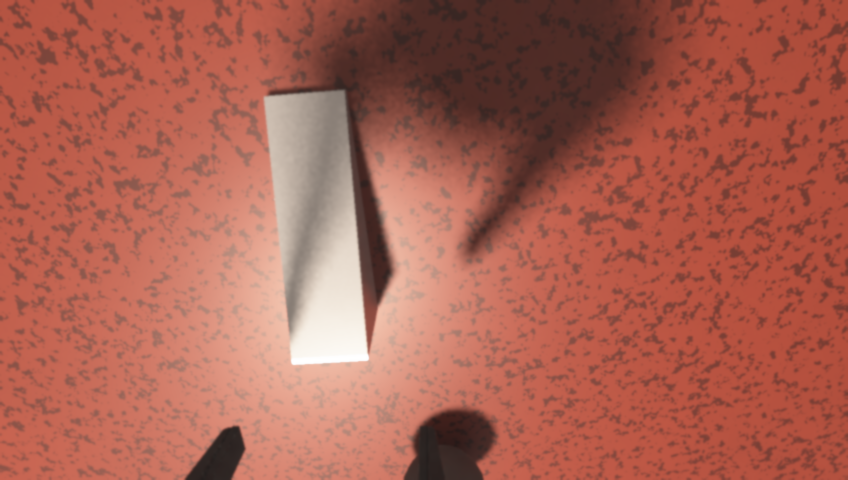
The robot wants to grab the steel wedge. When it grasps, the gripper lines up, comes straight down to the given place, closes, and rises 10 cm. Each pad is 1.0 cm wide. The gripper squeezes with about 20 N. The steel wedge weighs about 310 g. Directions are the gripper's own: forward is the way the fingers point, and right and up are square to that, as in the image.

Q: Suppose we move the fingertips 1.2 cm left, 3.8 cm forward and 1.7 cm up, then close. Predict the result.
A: It's held firmly, and lifts cleanly.
